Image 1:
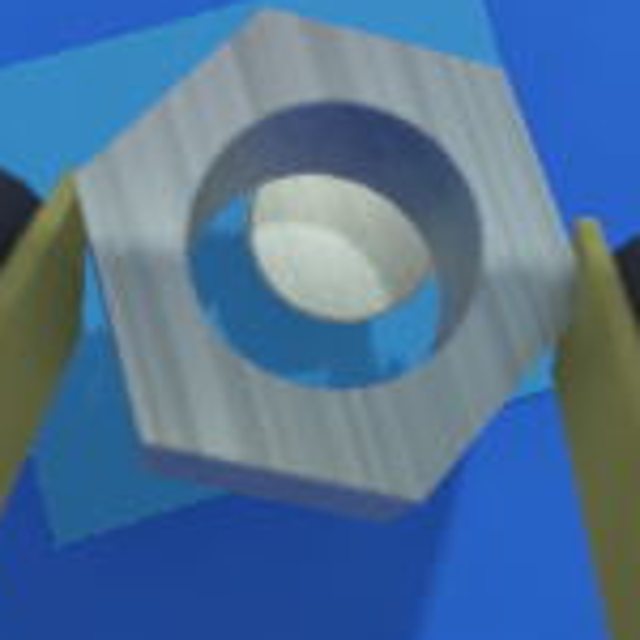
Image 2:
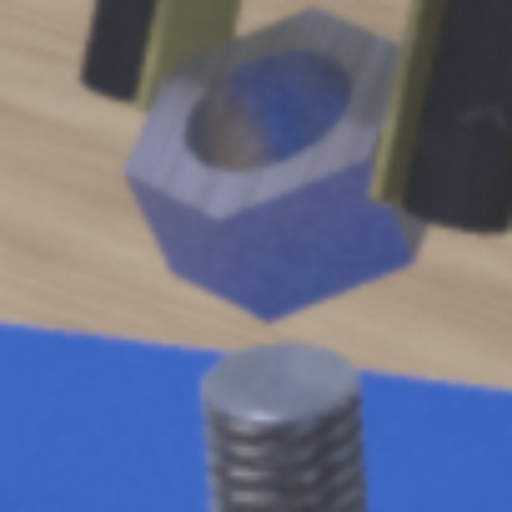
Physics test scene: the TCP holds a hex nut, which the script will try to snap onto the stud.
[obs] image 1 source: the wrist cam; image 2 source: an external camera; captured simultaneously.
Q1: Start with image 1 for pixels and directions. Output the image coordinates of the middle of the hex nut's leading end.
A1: [313, 297]

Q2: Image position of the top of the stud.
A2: [347, 223]

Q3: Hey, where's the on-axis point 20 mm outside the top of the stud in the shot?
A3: [354, 241]

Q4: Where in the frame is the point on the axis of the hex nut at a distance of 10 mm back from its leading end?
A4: [331, 256]

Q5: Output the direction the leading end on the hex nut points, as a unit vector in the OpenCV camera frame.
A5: [-0.21, 0.39, 0.89]

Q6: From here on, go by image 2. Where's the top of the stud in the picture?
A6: [279, 378]

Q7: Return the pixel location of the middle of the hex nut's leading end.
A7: [316, 217]

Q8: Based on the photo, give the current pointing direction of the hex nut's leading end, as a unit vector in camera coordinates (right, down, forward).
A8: [0.28, 0.70, 0.65]

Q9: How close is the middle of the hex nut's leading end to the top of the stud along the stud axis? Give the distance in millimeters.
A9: 16 mm

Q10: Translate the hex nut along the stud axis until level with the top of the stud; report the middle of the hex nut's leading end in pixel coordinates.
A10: [324, 368]

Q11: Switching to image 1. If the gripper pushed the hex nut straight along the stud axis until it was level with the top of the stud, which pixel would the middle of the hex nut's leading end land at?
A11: [313, 273]

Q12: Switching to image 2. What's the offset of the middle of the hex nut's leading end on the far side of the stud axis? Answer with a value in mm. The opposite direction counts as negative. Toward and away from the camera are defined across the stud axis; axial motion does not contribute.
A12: 1

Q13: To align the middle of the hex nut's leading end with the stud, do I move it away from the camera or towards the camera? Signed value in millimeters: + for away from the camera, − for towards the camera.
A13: -1

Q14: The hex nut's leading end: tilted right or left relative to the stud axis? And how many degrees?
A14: 16.9° right

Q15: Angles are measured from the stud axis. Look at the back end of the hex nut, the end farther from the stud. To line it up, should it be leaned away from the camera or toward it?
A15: Away

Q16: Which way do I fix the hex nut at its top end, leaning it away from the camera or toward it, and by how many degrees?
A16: Away from the camera, 12.2°

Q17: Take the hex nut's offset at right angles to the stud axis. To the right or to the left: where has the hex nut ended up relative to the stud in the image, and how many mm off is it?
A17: To the right, 4 mm

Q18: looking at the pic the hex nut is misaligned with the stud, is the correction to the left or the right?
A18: to the left
